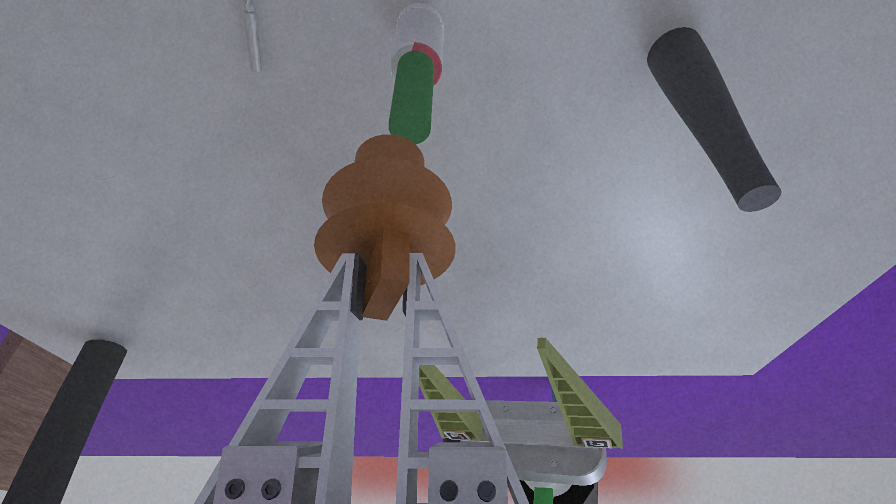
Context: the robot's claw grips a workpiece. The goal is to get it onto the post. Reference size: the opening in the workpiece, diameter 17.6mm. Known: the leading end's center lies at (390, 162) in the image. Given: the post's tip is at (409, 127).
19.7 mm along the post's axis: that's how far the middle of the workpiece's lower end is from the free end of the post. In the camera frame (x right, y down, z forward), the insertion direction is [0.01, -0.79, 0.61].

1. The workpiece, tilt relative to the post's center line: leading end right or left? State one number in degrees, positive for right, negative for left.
-4
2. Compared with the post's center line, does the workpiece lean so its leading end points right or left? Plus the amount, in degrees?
left, 4°
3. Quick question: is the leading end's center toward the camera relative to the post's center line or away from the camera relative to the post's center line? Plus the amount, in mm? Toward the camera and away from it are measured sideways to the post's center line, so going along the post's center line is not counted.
away, 1.3 mm
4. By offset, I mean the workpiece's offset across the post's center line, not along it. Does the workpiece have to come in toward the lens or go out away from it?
in
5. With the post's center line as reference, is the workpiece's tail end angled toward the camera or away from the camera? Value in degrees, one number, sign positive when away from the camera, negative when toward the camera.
-1
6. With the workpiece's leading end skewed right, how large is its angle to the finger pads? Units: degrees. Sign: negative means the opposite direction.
-4
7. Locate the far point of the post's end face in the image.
(407, 144)
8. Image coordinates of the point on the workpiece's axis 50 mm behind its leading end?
(385, 277)
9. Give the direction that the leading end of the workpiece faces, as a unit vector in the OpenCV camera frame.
[-0.05, -0.78, 0.62]
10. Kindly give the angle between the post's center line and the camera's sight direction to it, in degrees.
37°
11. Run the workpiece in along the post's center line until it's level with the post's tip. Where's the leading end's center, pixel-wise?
(394, 128)
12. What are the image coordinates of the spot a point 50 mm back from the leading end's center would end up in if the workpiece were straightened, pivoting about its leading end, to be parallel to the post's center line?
(373, 278)
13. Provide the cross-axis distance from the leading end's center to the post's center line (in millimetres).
5.7 mm
